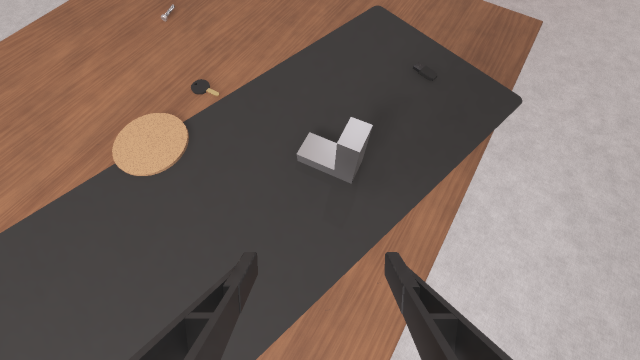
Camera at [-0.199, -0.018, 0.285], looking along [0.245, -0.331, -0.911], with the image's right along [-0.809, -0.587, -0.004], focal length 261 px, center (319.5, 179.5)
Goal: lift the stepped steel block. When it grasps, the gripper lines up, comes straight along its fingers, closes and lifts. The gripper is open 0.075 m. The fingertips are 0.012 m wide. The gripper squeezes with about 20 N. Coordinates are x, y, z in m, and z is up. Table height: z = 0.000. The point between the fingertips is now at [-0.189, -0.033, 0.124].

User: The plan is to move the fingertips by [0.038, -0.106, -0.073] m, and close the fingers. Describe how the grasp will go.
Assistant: It slips out as the fingers close.
